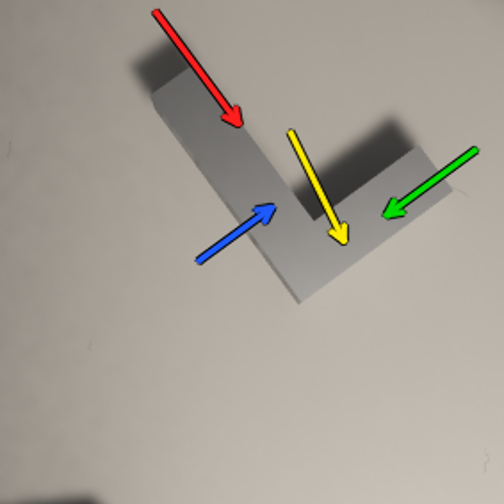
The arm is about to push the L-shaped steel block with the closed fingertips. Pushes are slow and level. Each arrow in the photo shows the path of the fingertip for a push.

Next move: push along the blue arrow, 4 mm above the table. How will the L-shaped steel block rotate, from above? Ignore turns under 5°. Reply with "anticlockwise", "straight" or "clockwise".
straight

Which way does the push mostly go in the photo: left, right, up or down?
right

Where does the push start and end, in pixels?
From (199, 260) to (272, 207)
